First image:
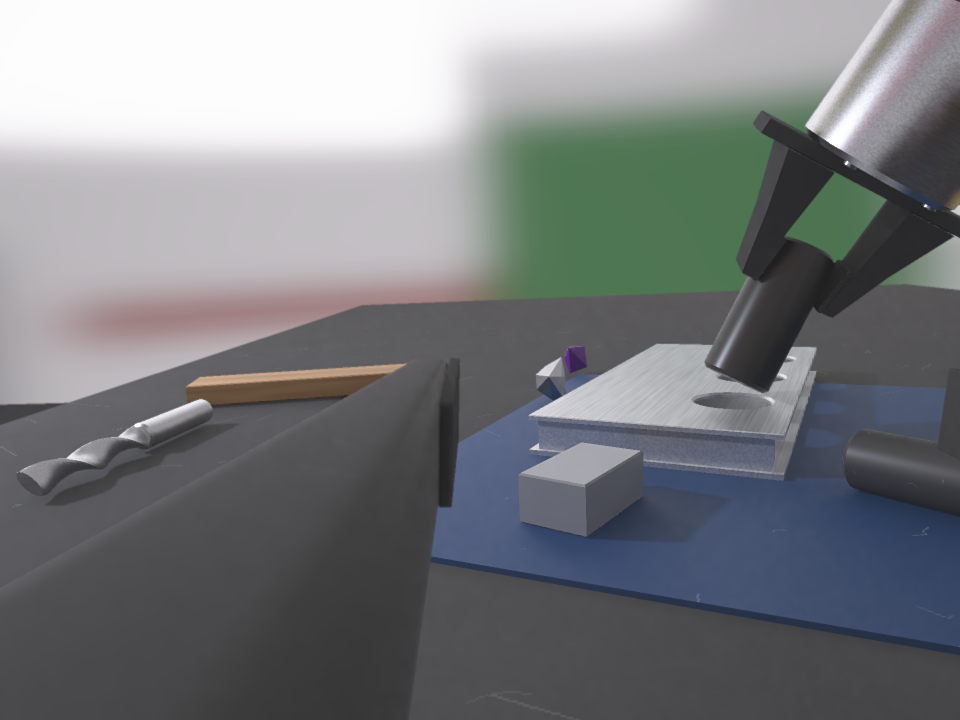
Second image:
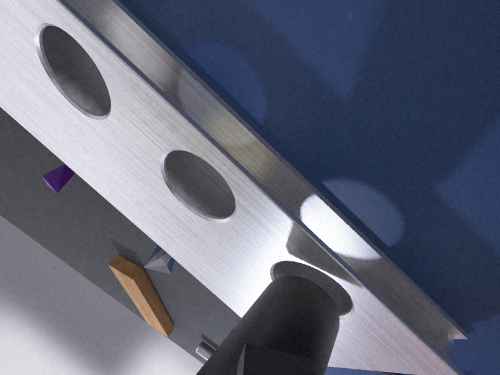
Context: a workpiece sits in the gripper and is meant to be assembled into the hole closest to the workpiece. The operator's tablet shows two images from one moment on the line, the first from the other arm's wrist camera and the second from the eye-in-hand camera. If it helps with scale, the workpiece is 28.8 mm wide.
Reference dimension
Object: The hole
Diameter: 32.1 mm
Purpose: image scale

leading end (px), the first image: x=734, y=379

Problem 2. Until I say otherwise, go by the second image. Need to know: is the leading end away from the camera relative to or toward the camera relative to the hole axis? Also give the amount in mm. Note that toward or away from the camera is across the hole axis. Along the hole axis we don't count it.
toward, 0.7 mm
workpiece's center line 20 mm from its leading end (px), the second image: x=280, y=347
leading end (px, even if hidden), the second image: x=300, y=310
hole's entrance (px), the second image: x=309, y=291
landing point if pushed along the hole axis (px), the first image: x=733, y=400
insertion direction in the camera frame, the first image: [0.04, 0.99, 0.16]

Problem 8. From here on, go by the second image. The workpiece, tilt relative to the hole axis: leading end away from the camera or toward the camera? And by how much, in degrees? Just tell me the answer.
away, 28°

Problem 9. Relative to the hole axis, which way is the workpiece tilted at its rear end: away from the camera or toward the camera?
toward
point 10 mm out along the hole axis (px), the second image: x=298, y=314
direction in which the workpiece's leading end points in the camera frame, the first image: [-0.43, 0.90, 0.10]
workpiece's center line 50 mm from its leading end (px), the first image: x=789, y=273
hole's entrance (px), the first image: x=732, y=400
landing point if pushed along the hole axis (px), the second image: x=309, y=290
